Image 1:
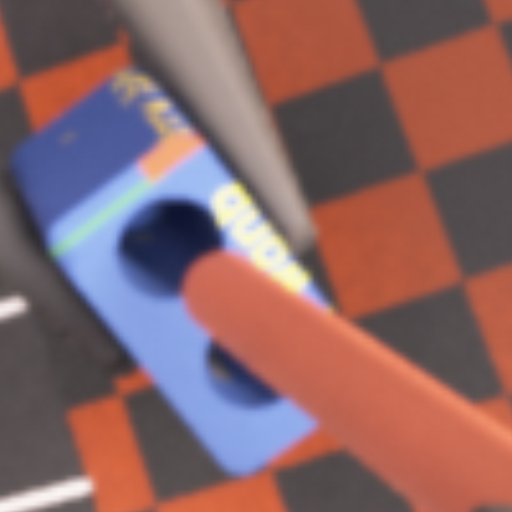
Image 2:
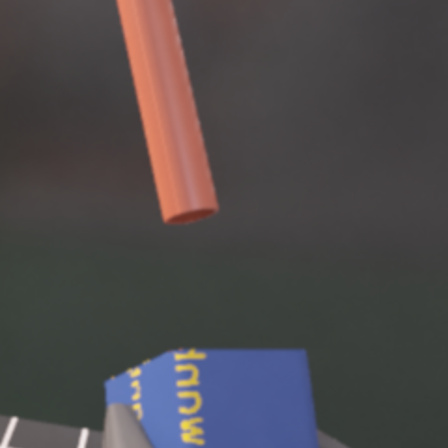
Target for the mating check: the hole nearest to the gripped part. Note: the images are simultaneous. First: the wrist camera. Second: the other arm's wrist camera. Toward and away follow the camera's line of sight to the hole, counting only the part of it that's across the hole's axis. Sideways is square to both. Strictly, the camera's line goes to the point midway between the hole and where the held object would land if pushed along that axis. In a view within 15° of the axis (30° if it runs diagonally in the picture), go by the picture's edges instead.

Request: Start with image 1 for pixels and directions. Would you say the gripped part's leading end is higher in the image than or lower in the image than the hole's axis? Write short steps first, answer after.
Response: Leading end at (223, 291), hole at (170, 248)
Gap along the axis ≈ 29.4 mm
Pushed straight in, it lands at (170, 214)
Its miss has a component of 34.3 px up in the image
Scale that way ≈ 6.77 px/mm
Offset = 34.3 / 6.77 = 5.1 mm
Final answer: higher
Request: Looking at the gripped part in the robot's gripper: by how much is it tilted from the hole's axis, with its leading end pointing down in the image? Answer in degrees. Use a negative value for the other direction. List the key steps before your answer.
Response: Leading end at (223, 291)
50 mm back along its center line: (387, 413)
If it were straight, that would be at (348, 474)
The difference has a component of 57.3 px up in the image
At about 9.08 px/mm, that's 57.3 / 9.08 = 6.3 mm
Its back end leans asin(6.3 / 50) = 7° that way, so its leading end points down in the image
Final answer: +7
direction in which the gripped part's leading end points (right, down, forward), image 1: [-0.14, -0.20, 0.97]
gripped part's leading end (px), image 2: (191, 216)
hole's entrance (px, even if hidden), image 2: (211, 360)
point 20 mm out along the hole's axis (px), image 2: (201, 265)
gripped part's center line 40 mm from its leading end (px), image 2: (152, 40)
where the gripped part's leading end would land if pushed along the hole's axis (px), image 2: (205, 357)
